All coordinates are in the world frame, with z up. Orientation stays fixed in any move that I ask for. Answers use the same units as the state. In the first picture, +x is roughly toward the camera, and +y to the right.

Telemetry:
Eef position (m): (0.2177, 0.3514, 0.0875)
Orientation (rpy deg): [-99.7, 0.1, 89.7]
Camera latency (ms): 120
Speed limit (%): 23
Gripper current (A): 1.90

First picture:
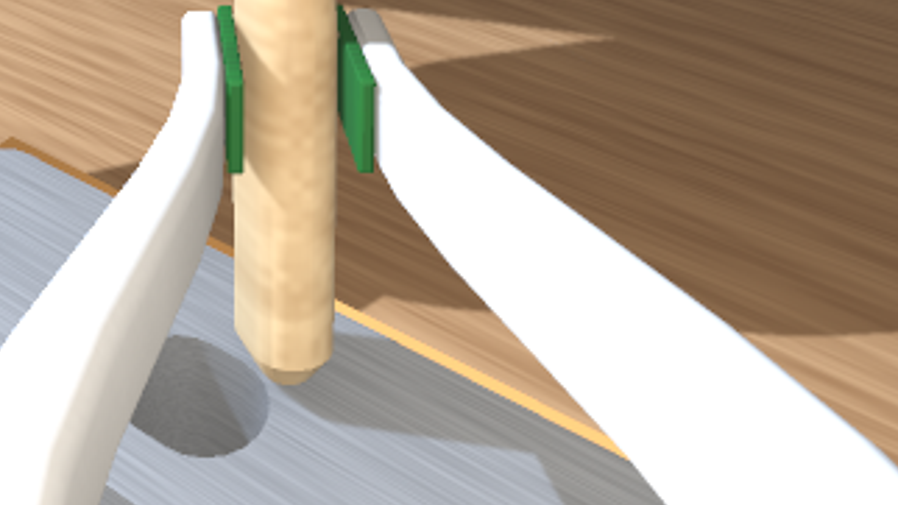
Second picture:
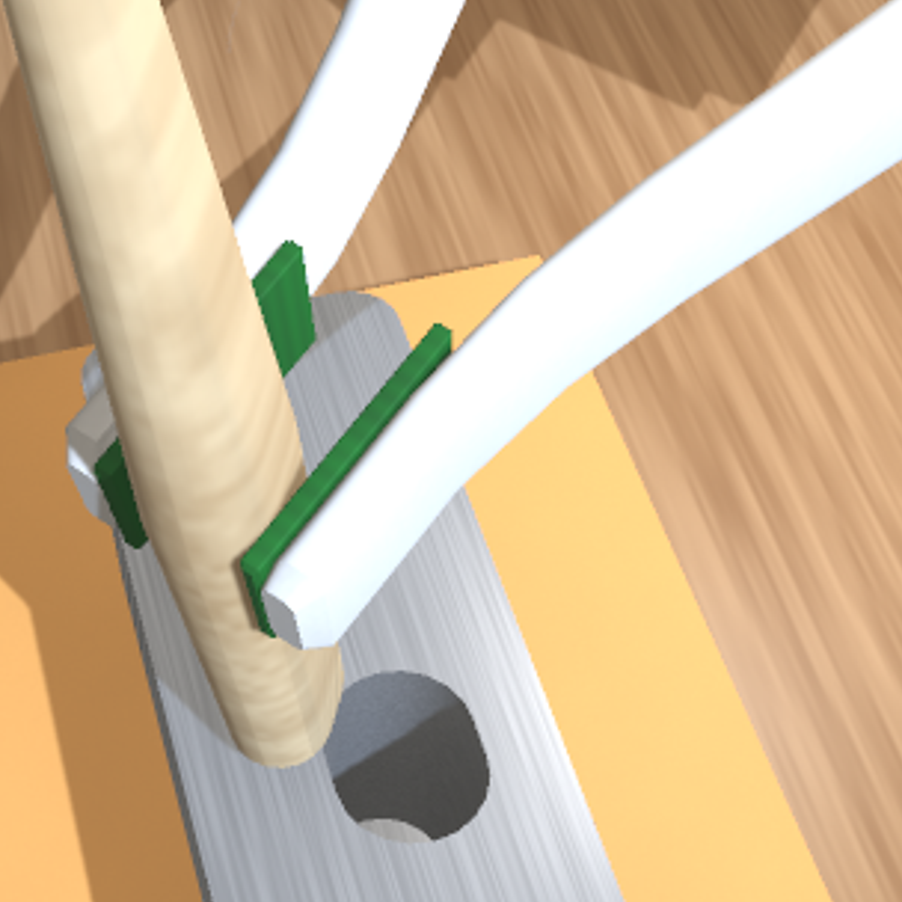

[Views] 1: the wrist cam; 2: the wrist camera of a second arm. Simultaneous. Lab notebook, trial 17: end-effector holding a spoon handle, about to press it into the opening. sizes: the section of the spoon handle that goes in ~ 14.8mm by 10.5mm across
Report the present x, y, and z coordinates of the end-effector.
(0.2177, 0.3514, 0.0875)

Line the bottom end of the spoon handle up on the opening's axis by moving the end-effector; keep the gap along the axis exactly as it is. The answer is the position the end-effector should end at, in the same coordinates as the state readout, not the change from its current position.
(0.2215, 0.3395, 0.0875)
